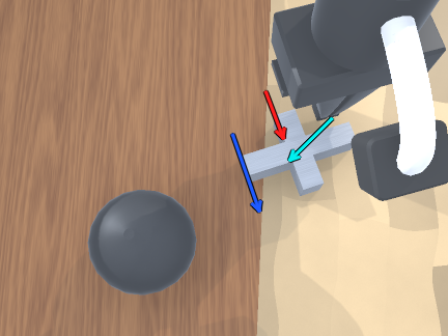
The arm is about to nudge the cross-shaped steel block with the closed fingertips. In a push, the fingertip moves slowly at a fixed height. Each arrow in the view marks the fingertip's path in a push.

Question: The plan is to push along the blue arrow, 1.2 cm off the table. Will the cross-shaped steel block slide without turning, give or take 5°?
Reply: No
